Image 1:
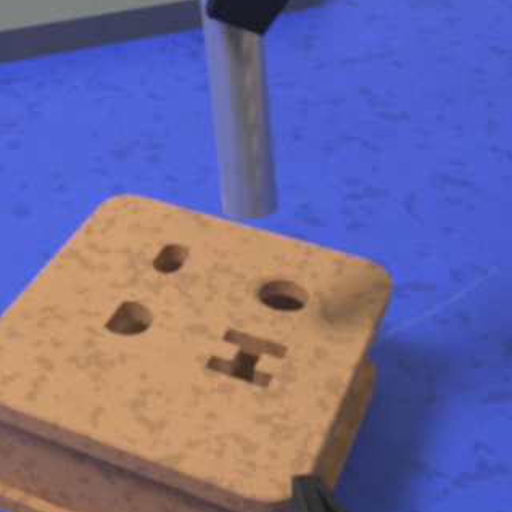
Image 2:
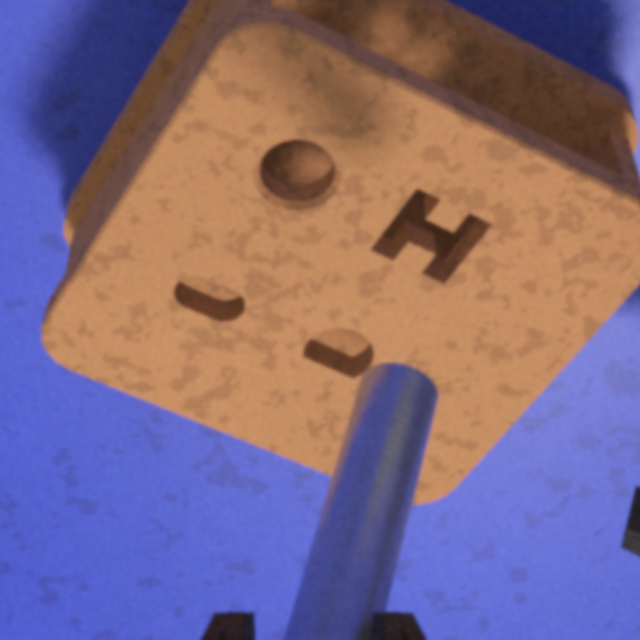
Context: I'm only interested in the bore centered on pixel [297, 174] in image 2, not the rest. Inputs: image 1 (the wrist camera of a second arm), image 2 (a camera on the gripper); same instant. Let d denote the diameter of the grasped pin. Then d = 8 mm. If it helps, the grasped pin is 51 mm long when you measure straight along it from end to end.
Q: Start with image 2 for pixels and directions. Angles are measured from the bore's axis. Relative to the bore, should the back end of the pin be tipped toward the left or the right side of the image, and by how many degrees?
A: Toward the right side, 14 degrees
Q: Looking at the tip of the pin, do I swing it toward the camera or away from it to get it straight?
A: Away
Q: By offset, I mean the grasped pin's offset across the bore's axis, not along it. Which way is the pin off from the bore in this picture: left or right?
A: right
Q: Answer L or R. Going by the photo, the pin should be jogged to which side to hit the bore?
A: L
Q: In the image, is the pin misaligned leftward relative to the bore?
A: No
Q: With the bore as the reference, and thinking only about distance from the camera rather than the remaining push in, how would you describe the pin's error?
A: Further from the camera than the target
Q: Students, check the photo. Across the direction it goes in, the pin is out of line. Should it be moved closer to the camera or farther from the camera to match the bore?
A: Closer
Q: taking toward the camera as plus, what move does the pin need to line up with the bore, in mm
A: +9.4 mm
